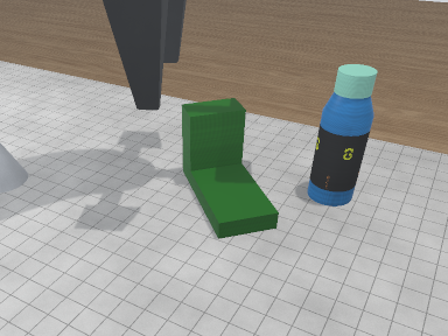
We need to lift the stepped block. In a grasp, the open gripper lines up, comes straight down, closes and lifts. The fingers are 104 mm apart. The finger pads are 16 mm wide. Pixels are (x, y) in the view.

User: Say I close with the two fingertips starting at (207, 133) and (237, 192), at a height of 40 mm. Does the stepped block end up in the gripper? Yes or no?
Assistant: No
